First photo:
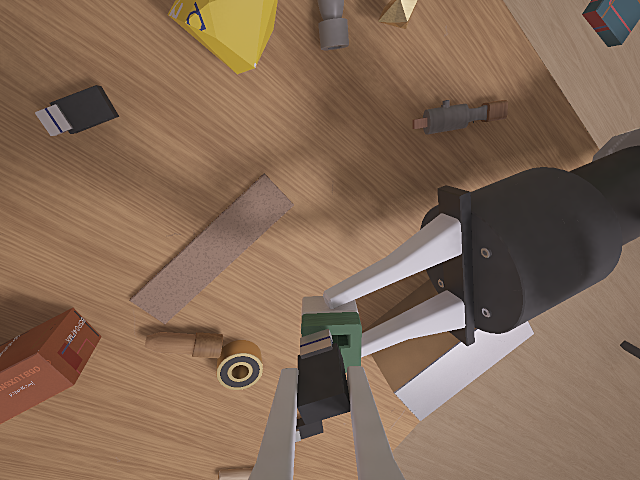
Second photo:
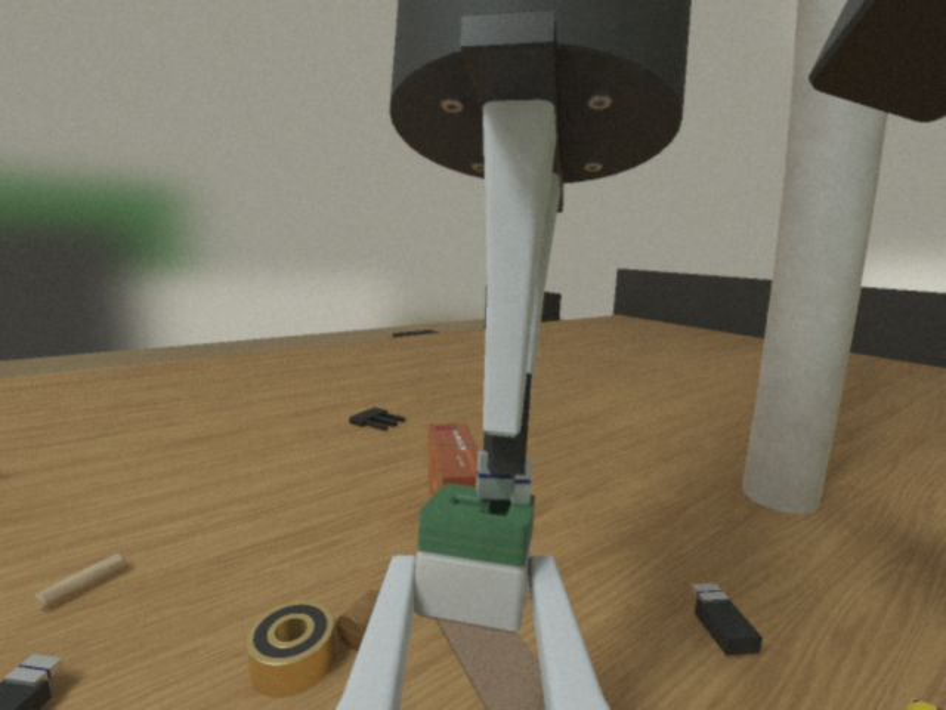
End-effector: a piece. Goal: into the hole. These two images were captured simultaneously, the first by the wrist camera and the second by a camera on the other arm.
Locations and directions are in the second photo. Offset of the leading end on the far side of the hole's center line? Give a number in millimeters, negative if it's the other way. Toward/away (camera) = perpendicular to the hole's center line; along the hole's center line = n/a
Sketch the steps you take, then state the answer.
The second photo: leading end at (500, 496), hole at (481, 502)
The first photo: leading end at (319, 343), hole at (331, 350)
Let g be the gap along the axis, d the offset away from the second photo's camera, and s the offset to the right in the second photo
s ≈ 4.5 mm
In the second photo it looks 1.8 mm out along the axis: 0.95 g + 0.3 d - 0.01 s = 1.8
In the first photo it looks -4.8 mm across the axis (right is positive): -1.0 d - 0.07 s = -4.8
Solving: g = 0.5 mm, d = 4.5 mm
Answer: +4.5

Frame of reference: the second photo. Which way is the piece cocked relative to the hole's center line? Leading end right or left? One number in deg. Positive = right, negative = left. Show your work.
Leading end at (500, 496)
10 mm back along its center line: (503, 456)
If it were straight, that would be at (503, 456)
The difference has a component of 0.2 px left
At about 4.01 px/mm, that's 0.2 / 4.01 = 0.0 mm
Its back end leans asin(0.0 / 10) = 0° that way
Answer: 0

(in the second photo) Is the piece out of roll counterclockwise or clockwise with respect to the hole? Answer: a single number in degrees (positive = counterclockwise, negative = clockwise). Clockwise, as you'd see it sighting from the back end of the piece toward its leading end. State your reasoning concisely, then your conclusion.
Across its leading end, its midline runs from (477, 495) to (522, 497)
Matched to the hole, that would run from (478, 493) to (523, 499)
So it's rolled about 18° counterclockwise
Answer: +18

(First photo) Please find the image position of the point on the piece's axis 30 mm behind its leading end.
(324, 405)

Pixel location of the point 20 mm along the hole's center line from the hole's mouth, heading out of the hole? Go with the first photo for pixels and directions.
(335, 388)

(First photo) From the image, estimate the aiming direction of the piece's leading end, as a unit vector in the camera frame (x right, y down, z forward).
[-0.06, -0.37, 0.93]

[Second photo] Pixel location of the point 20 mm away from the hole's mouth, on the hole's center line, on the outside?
(487, 420)

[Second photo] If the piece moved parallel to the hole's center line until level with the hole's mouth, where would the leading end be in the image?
(500, 498)

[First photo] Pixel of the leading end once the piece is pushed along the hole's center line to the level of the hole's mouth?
(319, 343)
